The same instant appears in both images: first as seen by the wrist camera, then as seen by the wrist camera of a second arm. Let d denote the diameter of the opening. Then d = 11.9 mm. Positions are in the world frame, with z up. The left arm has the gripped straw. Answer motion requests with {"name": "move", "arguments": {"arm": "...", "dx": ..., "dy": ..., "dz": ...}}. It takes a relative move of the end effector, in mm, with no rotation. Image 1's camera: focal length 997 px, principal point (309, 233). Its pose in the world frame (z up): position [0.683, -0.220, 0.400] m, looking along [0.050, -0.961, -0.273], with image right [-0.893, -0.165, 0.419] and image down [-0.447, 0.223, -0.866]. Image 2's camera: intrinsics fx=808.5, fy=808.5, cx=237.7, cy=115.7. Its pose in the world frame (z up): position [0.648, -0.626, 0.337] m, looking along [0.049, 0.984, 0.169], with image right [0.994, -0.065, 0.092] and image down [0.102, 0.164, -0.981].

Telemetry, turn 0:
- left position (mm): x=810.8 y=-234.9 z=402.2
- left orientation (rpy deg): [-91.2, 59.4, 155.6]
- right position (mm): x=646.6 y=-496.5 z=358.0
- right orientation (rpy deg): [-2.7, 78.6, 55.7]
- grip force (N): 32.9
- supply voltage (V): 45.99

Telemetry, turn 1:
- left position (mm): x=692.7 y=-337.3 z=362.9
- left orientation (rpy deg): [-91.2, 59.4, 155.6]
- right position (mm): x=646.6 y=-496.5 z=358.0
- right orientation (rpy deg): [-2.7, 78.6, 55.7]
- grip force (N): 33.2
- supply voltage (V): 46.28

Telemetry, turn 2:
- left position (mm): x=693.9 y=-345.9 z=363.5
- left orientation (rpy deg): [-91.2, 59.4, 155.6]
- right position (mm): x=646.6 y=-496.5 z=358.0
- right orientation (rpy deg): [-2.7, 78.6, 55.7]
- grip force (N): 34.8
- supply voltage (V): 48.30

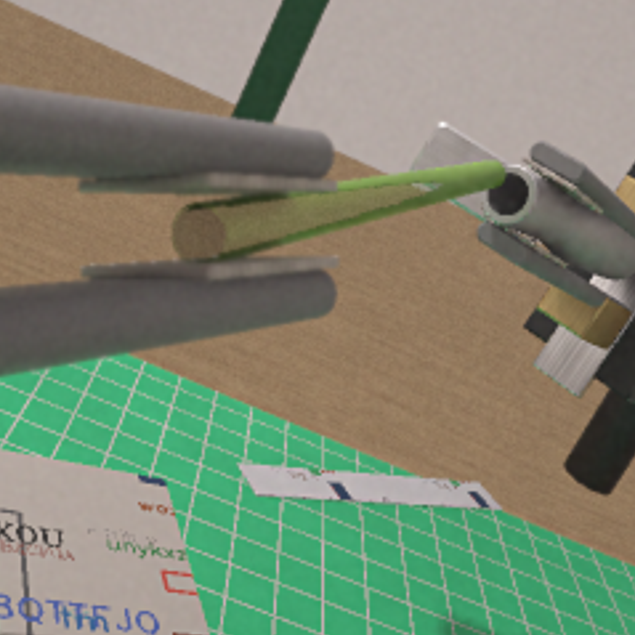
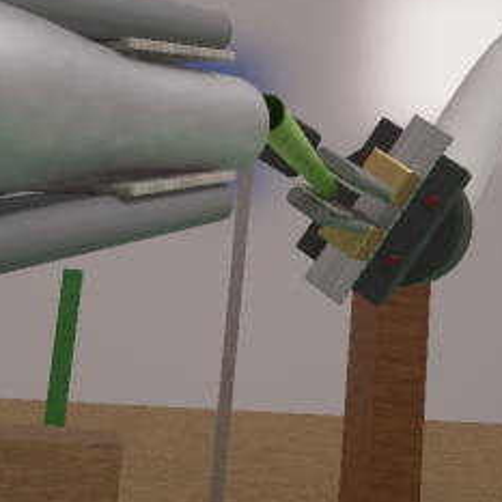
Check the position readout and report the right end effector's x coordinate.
646.6

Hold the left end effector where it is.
{"name": "move", "arguments": {"arm": "left", "dx": 0.0, "dy": 0.0, "dz": 0.0}}
